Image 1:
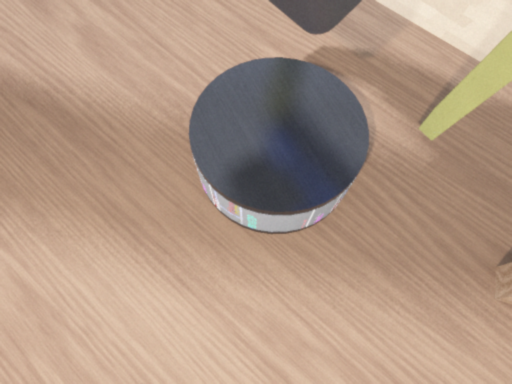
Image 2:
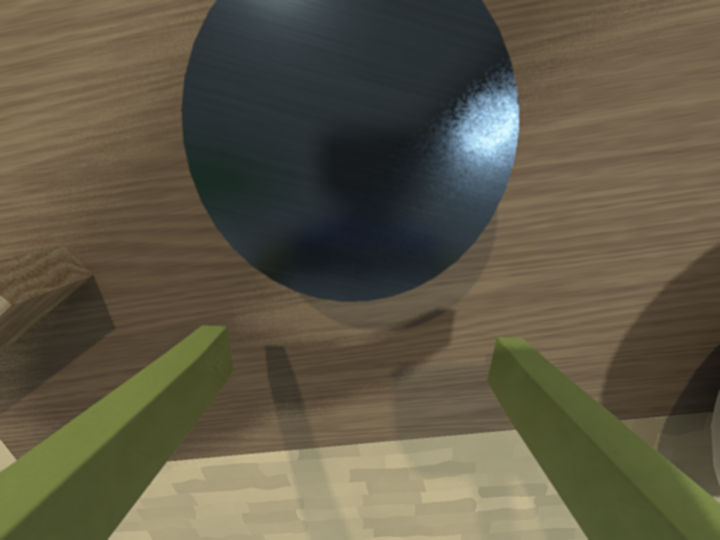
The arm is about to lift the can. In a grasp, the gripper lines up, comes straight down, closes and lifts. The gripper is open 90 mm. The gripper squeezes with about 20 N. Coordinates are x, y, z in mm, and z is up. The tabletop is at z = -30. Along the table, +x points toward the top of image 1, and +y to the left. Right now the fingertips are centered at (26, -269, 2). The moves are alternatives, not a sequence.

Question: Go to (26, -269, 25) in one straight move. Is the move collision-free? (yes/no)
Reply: yes

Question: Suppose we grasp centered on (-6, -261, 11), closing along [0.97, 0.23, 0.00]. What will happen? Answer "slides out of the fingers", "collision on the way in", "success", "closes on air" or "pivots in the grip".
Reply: closes on air
